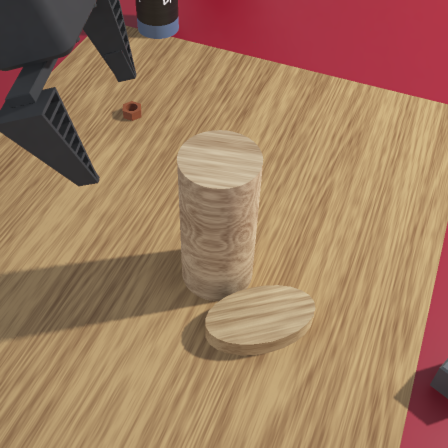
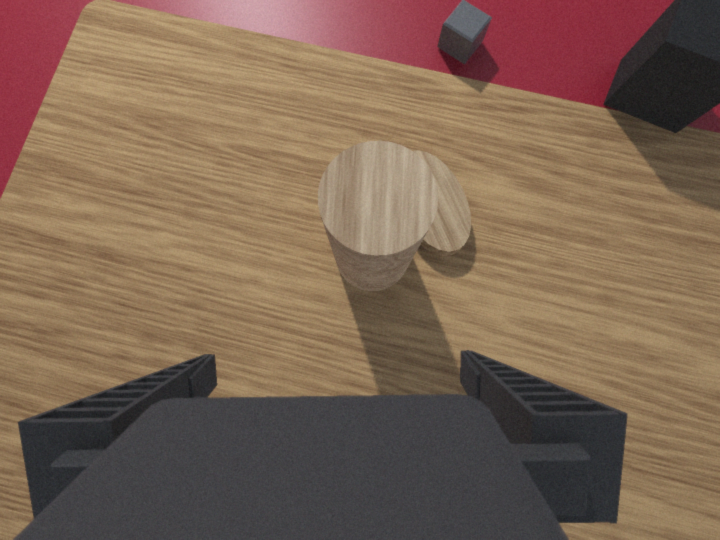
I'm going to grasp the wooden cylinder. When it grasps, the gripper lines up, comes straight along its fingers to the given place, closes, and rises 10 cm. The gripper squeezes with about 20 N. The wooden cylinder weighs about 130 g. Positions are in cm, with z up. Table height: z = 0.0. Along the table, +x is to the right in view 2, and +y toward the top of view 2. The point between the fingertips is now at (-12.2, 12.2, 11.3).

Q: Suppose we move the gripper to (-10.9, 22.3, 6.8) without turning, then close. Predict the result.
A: It's held firmly, and lifts cleanly.

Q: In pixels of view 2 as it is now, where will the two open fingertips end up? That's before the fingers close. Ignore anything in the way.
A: (281, 172) and (455, 169)

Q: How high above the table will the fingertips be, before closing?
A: 6.8 cm

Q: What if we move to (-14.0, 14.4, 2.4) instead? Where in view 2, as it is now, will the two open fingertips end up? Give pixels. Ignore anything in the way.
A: (241, 323) and (395, 321)

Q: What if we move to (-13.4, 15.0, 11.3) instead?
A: (190, 297) and (425, 293)

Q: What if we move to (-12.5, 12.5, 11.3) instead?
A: (210, 359) and (452, 355)

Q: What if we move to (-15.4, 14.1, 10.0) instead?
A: (154, 320) and (374, 317)

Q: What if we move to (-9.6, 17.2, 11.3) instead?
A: (288, 243) and (518, 239)

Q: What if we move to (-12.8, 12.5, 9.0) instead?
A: (222, 359) and (434, 356)

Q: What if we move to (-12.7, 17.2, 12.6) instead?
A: (199, 234) and (448, 230)

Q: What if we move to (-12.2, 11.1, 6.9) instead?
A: (246, 386) and (440, 384)
